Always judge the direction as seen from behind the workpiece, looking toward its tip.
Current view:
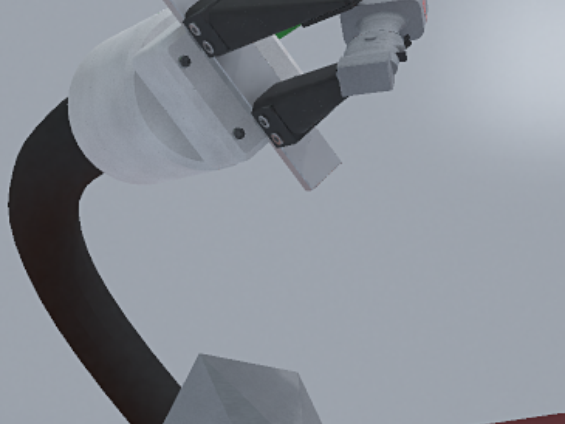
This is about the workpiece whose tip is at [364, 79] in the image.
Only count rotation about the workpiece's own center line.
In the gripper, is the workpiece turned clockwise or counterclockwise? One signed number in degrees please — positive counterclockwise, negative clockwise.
+26
